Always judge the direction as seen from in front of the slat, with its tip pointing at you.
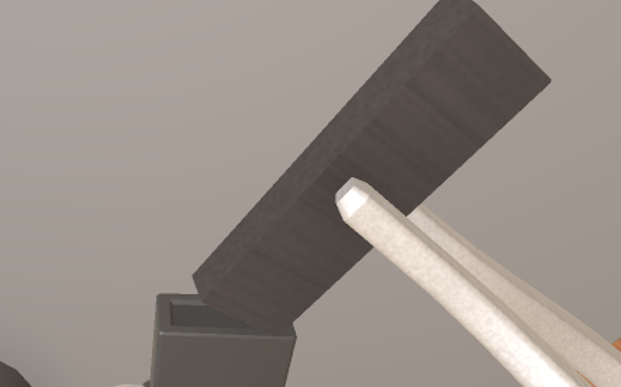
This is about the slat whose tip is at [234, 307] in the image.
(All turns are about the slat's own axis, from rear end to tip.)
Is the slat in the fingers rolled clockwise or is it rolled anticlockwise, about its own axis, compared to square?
clockwise
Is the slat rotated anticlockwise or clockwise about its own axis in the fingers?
clockwise
